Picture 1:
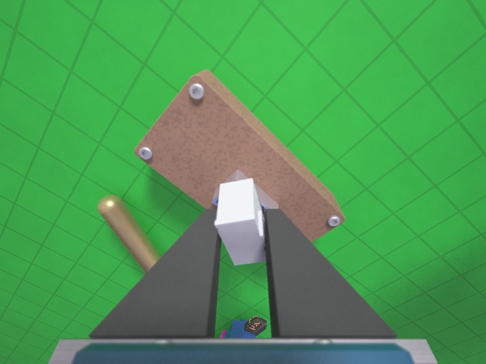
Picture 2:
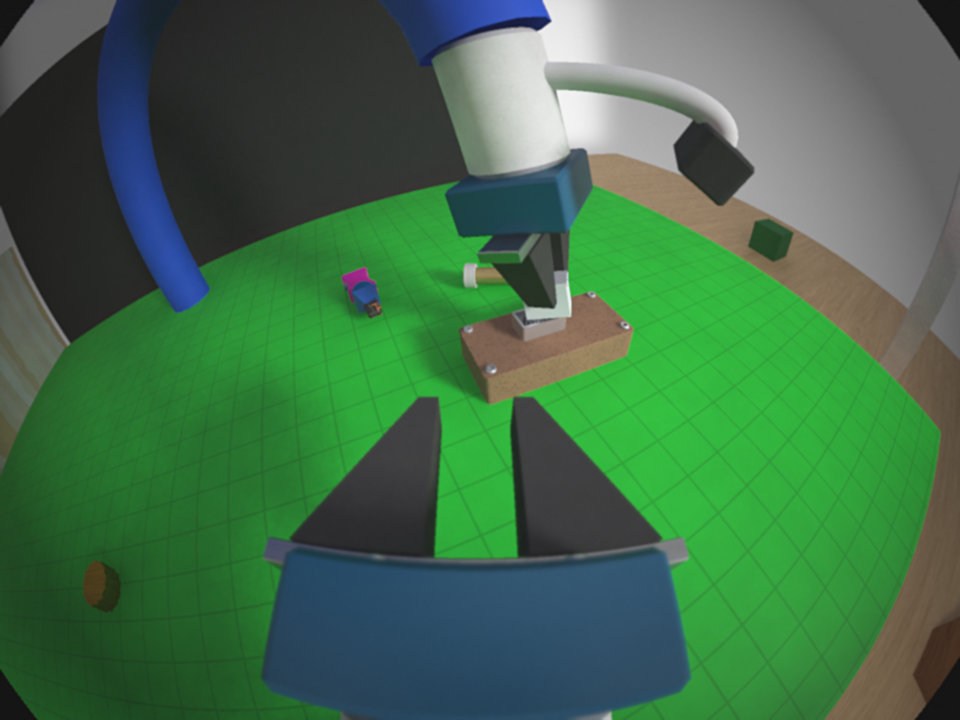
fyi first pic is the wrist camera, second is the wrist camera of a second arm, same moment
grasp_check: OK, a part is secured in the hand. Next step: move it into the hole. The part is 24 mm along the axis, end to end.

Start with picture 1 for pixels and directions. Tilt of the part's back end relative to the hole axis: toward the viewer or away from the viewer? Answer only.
away

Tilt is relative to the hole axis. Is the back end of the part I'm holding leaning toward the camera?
No.

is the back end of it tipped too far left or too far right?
right

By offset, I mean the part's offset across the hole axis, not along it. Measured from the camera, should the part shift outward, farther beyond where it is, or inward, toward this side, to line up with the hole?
Outward

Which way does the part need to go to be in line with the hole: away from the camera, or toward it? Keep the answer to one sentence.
It needs to go away from the camera.

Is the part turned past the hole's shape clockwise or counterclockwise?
clockwise

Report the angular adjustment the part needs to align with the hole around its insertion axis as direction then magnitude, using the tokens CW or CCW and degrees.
CCW 33

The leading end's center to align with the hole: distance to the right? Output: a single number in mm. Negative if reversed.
1.6

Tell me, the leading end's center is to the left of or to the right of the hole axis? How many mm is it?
1.6 mm left

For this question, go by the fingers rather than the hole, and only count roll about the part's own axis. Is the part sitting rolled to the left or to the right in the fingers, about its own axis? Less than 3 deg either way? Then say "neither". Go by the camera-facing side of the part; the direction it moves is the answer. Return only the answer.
left
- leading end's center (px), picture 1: (243, 201)
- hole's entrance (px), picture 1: (246, 209)
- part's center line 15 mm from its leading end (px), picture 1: (243, 226)
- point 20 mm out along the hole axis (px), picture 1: (243, 237)
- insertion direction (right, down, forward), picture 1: [0.06, -0.50, 0.87]
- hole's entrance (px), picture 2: (539, 313)
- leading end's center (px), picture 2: (549, 311)
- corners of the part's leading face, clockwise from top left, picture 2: (529, 306), (571, 303), (570, 316), (527, 320)
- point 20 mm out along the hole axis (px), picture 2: (539, 287)
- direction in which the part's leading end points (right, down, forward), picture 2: [0.27, 0.72, 0.64]
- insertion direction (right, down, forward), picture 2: [0.08, 0.73, 0.68]
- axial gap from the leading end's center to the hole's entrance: 2.8 mm
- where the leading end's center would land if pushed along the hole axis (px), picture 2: (549, 315)
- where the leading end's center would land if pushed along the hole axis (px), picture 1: (243, 198)
